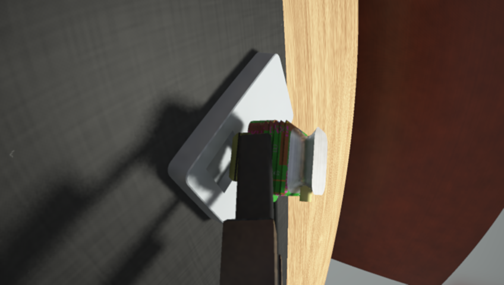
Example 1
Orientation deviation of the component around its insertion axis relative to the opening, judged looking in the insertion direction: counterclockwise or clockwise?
counterclockwise

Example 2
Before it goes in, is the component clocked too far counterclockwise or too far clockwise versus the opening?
counterclockwise

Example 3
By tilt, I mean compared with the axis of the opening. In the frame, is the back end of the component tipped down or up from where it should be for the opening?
up

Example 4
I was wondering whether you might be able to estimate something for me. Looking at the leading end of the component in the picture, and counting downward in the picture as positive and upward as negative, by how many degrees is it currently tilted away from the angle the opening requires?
+14°

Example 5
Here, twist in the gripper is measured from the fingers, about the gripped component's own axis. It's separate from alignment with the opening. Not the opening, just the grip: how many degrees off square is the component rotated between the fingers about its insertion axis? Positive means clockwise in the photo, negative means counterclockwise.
-27°

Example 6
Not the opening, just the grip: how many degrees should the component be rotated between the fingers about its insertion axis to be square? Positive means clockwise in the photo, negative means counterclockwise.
27°

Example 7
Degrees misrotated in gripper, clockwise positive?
-27°

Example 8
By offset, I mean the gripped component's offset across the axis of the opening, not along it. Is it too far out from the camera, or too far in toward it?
Too far out from the camera, 1.4 mm.

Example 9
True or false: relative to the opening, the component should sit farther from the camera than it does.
False

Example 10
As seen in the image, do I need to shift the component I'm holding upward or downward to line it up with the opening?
downward

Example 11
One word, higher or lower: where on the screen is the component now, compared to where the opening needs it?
higher
